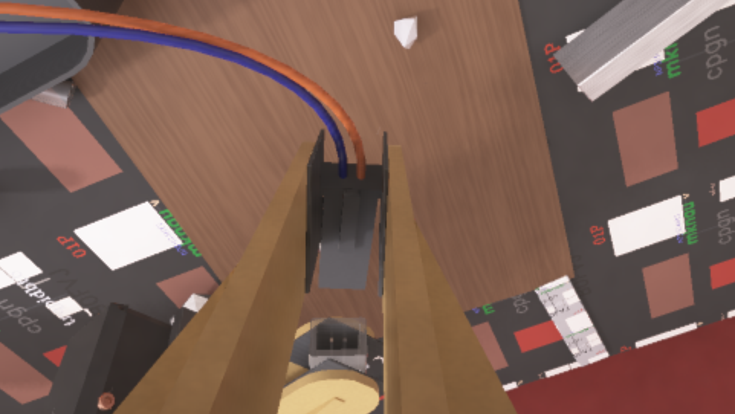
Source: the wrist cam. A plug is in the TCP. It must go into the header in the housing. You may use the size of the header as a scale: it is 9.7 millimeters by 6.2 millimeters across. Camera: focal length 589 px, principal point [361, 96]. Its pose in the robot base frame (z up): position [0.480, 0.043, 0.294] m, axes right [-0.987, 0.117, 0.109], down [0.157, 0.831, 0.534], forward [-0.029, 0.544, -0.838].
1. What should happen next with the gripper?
Swing the plug's back end 2 degrees left, pivoting on its tip. Move the plug 1.9 mm away from the camera. Then guide it straight in.
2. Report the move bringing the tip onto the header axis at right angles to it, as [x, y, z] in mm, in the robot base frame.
[0.0, -0.2, -1.9]
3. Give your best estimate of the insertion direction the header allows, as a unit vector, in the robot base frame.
[0.15, 0.98, -0.09]
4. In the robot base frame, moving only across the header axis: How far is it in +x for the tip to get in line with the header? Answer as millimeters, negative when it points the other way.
0.0
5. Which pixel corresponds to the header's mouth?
[338, 336]
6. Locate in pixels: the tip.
[341, 277]
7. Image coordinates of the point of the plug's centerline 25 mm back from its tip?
[350, 188]
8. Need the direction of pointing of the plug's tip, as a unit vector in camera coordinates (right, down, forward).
[-0.08, 0.79, 0.61]
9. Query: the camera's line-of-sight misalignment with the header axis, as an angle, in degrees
30 degrees
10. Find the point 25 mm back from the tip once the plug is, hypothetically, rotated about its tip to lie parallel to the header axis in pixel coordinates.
[345, 188]
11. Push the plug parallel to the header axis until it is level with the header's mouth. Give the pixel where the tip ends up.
[339, 344]
